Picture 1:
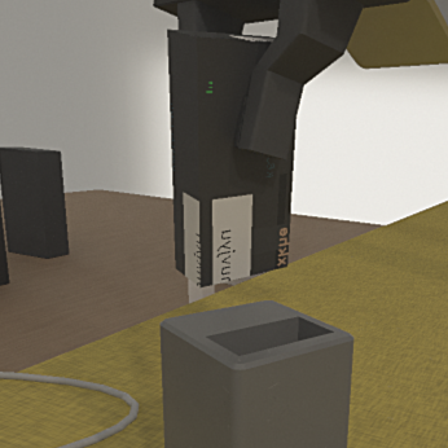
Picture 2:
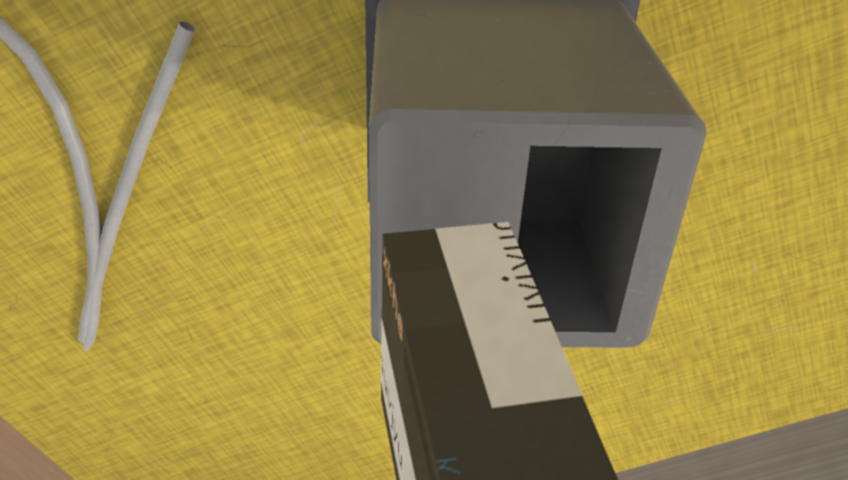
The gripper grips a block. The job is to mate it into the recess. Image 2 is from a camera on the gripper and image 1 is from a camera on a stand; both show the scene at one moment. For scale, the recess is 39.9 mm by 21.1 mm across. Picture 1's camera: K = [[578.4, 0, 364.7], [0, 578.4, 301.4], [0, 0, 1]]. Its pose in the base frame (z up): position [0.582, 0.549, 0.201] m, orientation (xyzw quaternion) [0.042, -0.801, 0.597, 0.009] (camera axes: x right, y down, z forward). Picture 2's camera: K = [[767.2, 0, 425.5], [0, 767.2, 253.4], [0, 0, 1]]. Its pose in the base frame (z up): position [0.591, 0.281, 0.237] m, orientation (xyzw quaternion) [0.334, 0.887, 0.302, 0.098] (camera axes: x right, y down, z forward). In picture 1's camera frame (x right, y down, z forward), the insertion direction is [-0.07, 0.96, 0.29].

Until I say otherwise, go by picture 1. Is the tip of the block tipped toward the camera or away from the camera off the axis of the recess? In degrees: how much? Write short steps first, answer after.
If it were straight, the block would be seen about 76° from end-on
It's seen about 65° from end-on
Its rear end leans 76 - 65 = 11° toward the camera, so its tip points away from the camera
Final answer: Away, 11 degrees
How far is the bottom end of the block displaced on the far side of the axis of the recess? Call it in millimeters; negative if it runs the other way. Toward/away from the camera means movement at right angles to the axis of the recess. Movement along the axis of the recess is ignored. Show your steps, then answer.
Picture 1: tip at (233, 267), recess at (271, 334)
Picture 2: tip at (438, 318), recess at (577, 247)
Let g be the gap along the axis, d the offset away from picture 1's camera, and s the offset to the right in picture 1
s ≈ -13.9 mm
In picture 1 it looks 24.4 mm out along the axis: 0.94 g + 0.35 d + 0.01 s = 24.4
In picture 2 it looks 4.2 mm out along the axis: 0.62 g - 0.65 d - 0.44 s = 4.2
Solving: g = 18.5 mm, d = 20.5 mm
Final answer: 20.5
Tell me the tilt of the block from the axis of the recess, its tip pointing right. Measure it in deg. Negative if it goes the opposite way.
-1
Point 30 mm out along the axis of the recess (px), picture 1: (273, 250)
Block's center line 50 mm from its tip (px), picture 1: (235, 130)
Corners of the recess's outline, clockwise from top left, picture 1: (204, 336), (298, 316), (334, 332), (239, 356)
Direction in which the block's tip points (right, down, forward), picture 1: [-0.12, 0.88, 0.46]
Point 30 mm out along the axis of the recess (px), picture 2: (615, 372)
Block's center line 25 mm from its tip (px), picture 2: (478, 456)
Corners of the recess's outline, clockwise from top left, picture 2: (530, 145), (661, 147), (616, 332), (505, 331)
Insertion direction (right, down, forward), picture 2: [-0.03, -0.60, 0.80]
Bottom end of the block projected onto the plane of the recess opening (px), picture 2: (434, 246)
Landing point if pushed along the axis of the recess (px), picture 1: (233, 315)
